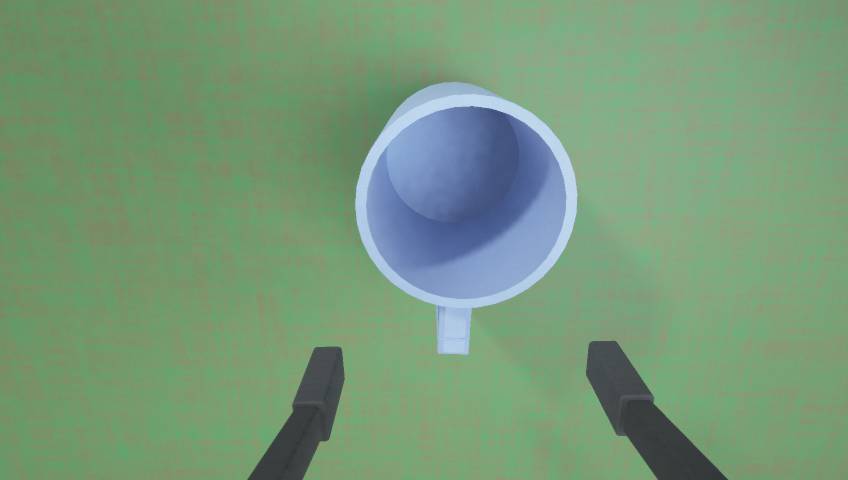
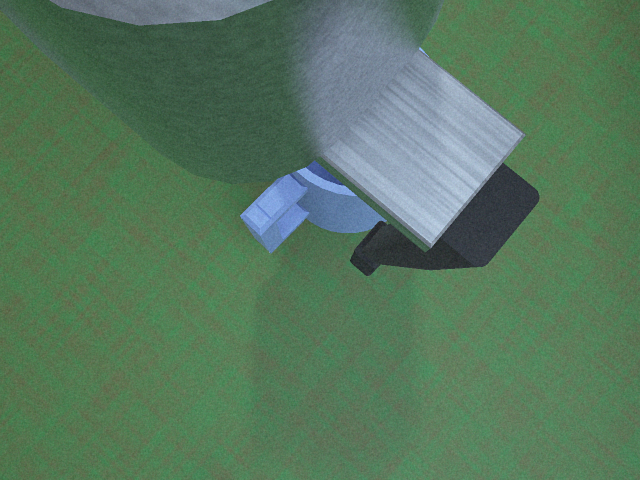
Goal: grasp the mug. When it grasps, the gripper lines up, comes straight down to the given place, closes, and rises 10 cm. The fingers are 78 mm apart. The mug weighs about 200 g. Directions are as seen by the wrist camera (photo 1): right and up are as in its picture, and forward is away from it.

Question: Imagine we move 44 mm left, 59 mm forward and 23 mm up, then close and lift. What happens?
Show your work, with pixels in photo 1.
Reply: Open fingertips: (265, 277) and (443, 273)
Their height above the table: 48 mm
Way in: a finger hits the mug at (459, 307).
Answer: A finger hits the mug on the way in.
